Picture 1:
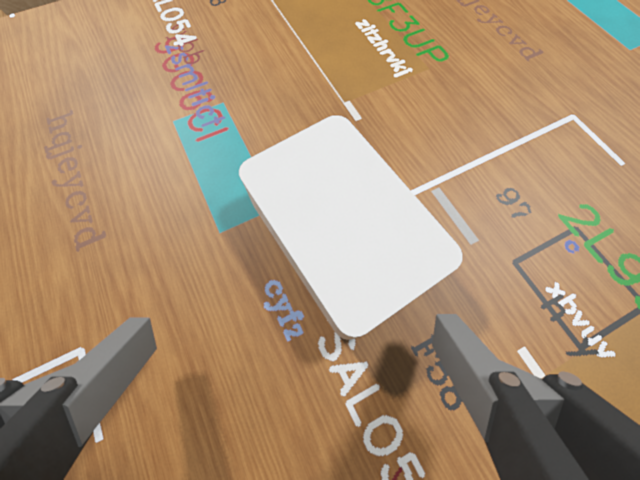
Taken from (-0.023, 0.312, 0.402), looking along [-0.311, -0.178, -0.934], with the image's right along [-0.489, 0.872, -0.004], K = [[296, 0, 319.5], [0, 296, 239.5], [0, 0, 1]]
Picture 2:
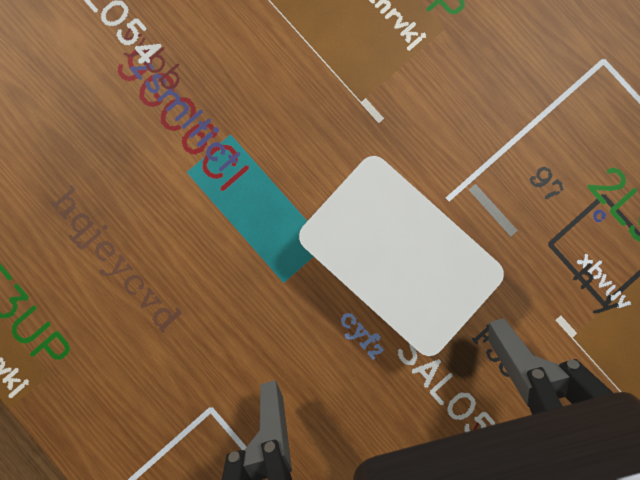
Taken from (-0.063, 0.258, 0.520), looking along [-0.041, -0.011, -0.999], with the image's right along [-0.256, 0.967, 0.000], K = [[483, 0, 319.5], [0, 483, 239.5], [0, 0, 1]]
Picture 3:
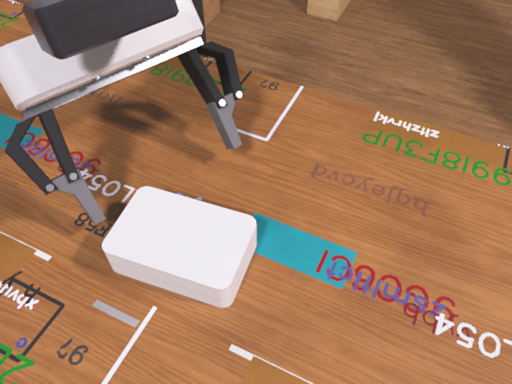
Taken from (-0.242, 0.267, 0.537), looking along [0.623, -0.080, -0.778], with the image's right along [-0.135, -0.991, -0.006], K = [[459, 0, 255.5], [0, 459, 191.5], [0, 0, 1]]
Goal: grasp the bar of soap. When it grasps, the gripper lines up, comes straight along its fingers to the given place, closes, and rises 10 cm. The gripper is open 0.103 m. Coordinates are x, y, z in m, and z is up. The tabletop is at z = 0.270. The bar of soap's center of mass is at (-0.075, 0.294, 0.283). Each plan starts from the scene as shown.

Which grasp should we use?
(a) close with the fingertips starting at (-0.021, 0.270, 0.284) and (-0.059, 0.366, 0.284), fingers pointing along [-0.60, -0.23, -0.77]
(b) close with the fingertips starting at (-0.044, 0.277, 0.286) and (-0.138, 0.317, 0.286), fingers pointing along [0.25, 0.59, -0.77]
(b)

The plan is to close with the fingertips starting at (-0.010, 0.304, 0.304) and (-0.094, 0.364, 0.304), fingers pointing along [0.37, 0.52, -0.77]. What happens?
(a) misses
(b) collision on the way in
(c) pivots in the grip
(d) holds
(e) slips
a

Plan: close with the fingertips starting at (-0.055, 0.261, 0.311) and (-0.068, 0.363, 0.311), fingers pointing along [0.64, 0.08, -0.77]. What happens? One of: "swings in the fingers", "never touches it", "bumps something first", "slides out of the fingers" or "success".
never touches it

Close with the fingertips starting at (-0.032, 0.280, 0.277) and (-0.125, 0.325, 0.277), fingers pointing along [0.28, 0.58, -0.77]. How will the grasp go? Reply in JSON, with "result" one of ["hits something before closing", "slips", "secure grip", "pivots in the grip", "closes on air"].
{"result": "secure grip"}

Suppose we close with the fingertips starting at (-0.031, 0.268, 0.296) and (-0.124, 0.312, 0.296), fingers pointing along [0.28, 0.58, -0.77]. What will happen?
It's held firmly, and lifts cleanly.

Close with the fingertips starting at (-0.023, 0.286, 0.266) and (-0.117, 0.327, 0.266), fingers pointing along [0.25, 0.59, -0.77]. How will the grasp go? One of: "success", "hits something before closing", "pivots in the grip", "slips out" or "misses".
hits something before closing

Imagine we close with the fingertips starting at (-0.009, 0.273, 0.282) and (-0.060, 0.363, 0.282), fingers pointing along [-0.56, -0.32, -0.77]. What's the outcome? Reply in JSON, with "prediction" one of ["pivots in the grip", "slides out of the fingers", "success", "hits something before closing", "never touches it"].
{"prediction": "slides out of the fingers"}

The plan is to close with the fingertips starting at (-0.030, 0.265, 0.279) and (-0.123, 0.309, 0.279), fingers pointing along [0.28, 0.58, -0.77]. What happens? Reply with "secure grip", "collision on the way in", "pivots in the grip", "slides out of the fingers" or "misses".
secure grip

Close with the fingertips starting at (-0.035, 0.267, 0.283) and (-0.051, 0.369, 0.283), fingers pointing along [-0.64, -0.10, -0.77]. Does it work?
No

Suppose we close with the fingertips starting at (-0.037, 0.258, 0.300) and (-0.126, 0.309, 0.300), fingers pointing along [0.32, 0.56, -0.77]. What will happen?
It slips out as the fingers close.
